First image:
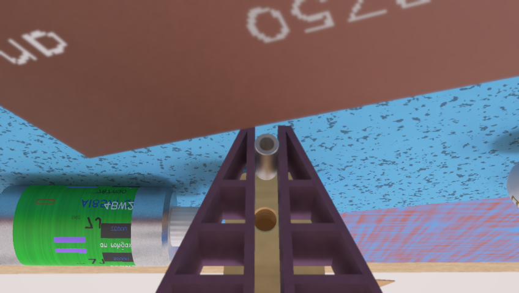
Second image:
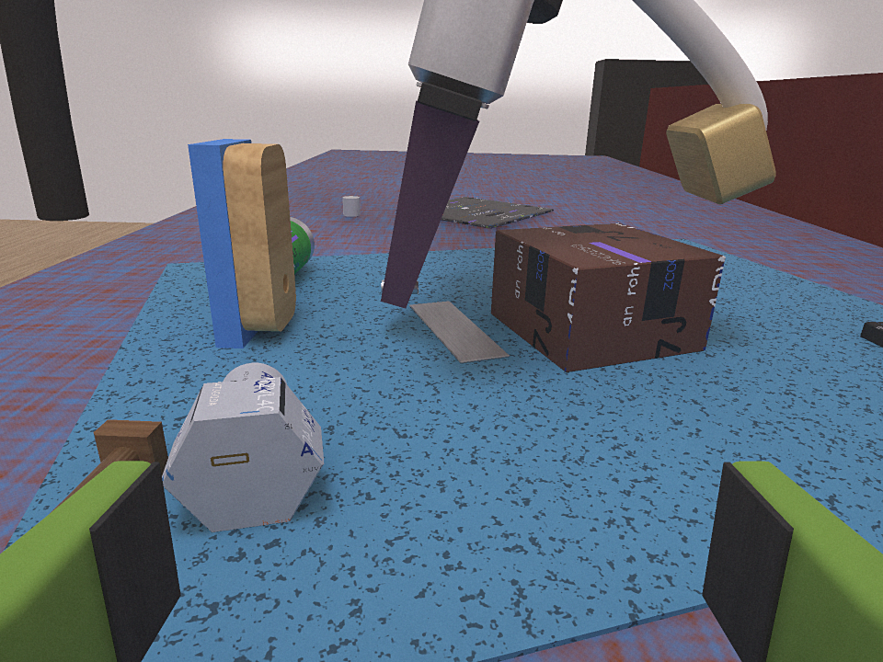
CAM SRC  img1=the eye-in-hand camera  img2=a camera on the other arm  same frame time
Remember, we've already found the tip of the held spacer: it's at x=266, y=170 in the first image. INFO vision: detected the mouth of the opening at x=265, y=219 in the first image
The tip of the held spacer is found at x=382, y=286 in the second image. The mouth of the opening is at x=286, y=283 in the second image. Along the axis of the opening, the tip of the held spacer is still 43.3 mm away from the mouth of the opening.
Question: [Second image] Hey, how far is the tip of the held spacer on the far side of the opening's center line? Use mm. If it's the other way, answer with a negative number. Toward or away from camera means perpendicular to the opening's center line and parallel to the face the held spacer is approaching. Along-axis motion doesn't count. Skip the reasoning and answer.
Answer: 0.2

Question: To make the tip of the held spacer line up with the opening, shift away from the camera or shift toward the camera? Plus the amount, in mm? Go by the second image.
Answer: 0.2 mm toward

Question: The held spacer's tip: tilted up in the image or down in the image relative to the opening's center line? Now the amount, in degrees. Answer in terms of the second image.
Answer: 0.0°
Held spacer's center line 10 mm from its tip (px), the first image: x=266, y=154
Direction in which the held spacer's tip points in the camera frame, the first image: [0.01, 0.44, 0.90]
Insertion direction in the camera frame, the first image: [0.00, 0.44, 0.90]
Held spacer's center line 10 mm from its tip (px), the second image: x=404, y=287
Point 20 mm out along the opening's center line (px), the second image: x=330, y=284
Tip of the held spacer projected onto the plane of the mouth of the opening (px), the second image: x=286, y=283
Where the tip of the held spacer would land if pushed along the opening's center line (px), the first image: x=265, y=218
